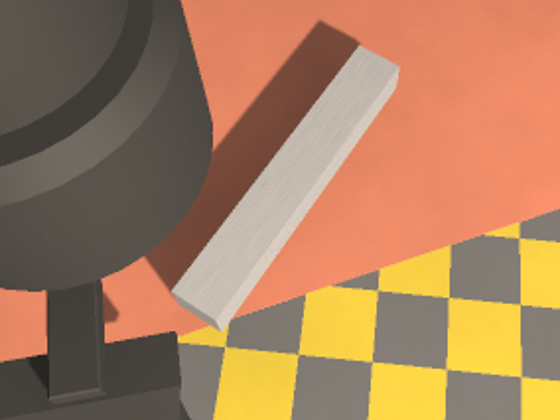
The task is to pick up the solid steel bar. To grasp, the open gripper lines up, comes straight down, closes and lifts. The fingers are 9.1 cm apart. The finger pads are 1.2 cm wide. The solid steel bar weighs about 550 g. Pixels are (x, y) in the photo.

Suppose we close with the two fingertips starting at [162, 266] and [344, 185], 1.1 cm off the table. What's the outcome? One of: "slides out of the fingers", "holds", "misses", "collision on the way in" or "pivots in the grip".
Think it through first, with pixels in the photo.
Way in: clear.
The fingers overlap it by 0.9 cm from their tips.
Width at the pads: 6.5 cm
Once gripped, the pads press on it about 25° from head-on.
Weight: about 550 g
Center of mass: [294, 179], 2.6 cm horizontally from the middle of where it's gripped
That's more twist than the pads can resist.
Answer: pivots in the grip
